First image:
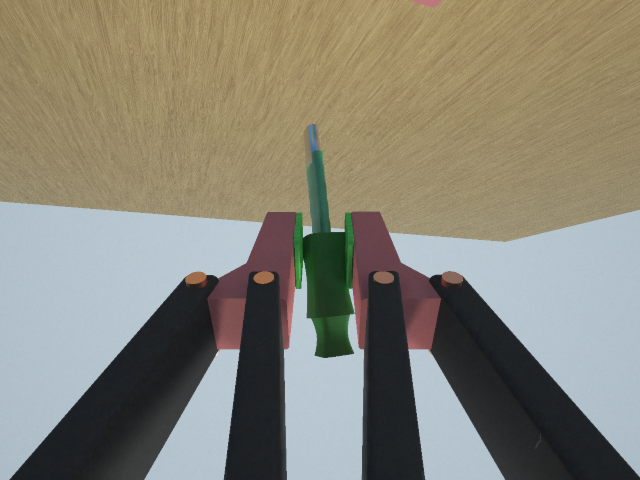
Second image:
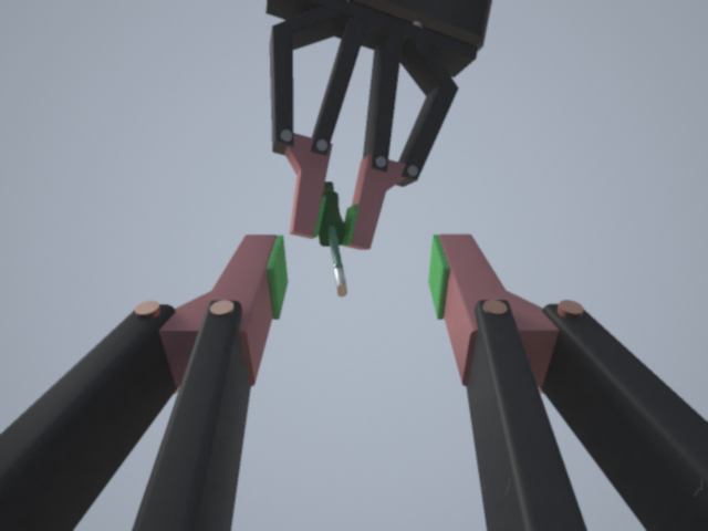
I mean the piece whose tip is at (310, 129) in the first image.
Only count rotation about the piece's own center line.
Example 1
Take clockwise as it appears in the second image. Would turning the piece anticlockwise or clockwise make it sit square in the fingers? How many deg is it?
clockwise, 19 deg

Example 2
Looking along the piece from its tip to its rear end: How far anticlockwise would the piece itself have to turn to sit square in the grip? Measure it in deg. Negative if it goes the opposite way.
-19

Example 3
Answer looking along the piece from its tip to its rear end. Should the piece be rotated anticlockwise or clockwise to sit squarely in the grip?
clockwise

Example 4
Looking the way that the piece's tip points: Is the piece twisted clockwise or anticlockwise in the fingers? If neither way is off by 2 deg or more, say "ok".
clockwise

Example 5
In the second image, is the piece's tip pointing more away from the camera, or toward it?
toward
